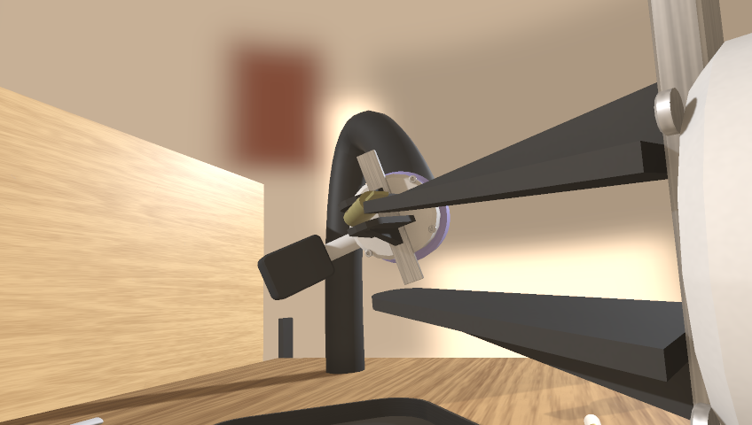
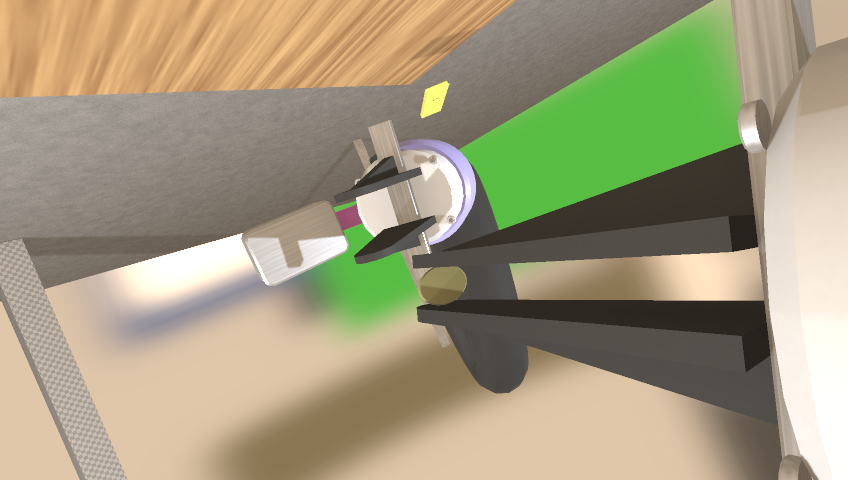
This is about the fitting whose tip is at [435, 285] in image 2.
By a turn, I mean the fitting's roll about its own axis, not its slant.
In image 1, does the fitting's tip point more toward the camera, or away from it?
Toward

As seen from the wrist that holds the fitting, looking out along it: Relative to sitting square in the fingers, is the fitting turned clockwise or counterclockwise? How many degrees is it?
18 degrees counterclockwise
